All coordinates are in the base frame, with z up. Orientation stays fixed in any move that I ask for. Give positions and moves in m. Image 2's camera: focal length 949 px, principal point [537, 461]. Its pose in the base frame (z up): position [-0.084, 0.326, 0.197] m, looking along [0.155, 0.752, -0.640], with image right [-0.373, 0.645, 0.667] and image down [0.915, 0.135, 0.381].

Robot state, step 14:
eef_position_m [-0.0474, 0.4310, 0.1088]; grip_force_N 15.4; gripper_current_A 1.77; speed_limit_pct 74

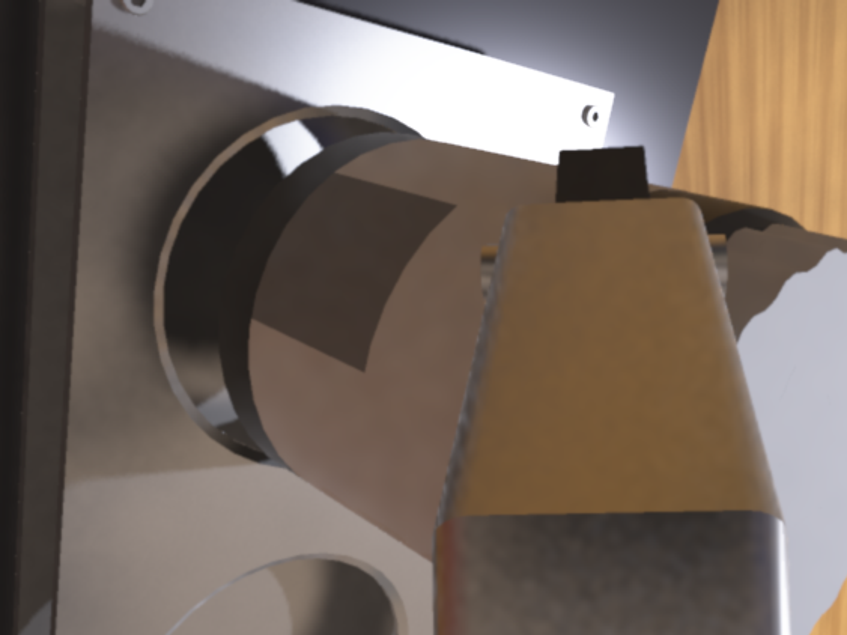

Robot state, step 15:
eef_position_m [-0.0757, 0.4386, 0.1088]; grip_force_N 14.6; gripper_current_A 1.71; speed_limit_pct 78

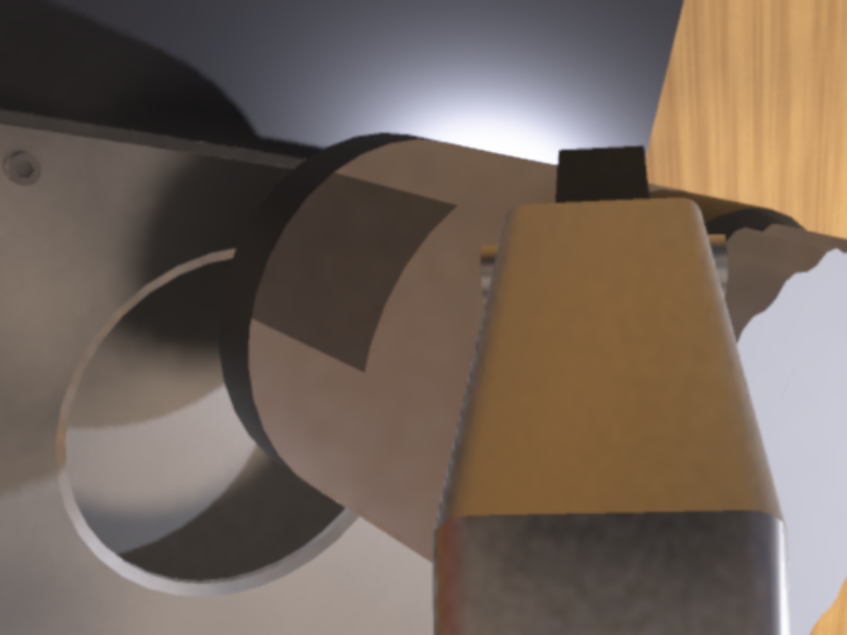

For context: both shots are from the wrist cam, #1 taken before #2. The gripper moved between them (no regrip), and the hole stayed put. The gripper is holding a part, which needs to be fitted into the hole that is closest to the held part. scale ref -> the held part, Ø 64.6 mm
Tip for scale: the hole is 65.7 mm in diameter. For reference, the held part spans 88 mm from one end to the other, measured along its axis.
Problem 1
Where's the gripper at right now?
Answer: [-0.0757, 0.4386, 0.1088]
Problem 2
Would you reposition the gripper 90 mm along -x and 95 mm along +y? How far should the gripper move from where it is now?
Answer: [-0.0900, 0.0950, 0.0000]
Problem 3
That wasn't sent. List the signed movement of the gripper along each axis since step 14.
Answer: [-0.0283, 0.0076, 0.0000]
